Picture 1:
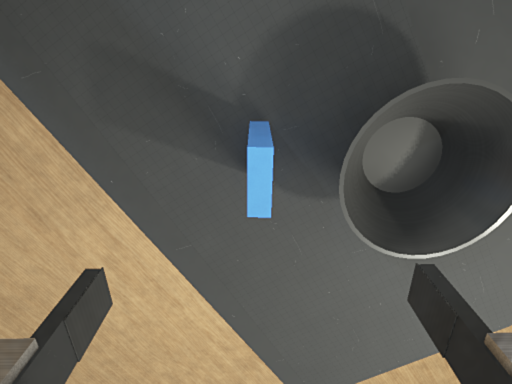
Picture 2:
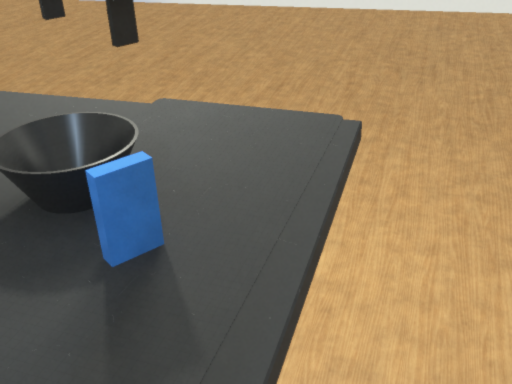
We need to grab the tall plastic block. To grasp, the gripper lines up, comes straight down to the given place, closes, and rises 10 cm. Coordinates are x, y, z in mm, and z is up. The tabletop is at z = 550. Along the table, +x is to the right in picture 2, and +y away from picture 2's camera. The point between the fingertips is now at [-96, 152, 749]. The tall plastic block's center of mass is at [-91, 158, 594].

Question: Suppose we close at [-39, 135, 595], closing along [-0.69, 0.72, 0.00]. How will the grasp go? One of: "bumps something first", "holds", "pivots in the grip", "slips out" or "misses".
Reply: bumps something first
